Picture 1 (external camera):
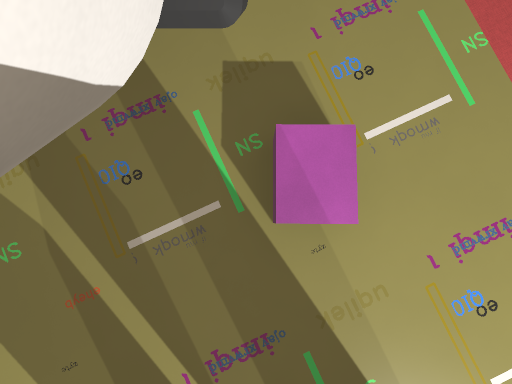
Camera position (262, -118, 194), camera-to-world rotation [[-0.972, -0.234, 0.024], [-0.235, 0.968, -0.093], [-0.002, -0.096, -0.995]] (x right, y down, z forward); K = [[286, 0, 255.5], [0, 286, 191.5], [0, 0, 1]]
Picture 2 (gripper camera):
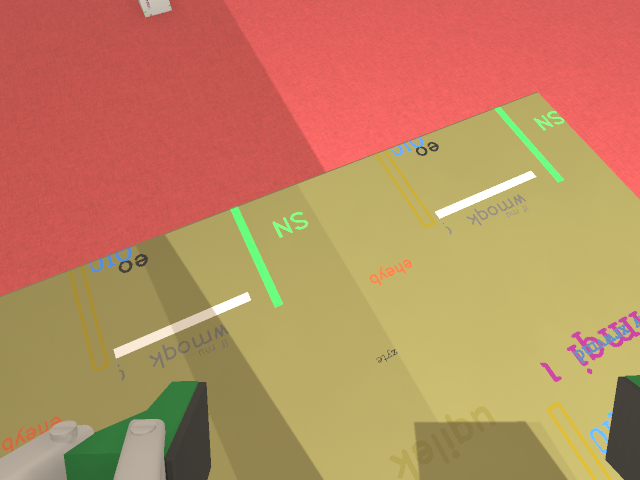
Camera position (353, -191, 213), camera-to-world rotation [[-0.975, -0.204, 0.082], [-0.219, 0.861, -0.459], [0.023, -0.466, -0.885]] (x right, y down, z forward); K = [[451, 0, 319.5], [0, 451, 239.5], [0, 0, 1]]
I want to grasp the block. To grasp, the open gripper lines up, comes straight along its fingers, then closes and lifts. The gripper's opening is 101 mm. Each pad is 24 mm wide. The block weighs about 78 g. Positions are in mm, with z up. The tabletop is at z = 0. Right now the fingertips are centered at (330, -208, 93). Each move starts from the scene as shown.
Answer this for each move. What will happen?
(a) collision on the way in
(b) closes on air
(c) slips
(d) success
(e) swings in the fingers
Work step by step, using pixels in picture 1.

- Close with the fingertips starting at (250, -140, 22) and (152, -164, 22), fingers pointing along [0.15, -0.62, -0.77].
Open fingertips: (284, 188) and (451, 188)
Their height above the table: 22 mm
Way in: a finger hits the block at (286, 223).
Answer: a

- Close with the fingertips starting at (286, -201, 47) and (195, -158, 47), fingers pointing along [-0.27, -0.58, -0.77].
Open fingertips: (249, 60) and (400, 175)
Their height above the table: 47 mm
Way in: clear.
Between the pads: nothing. They close 9 mm short of it.
Answer: b
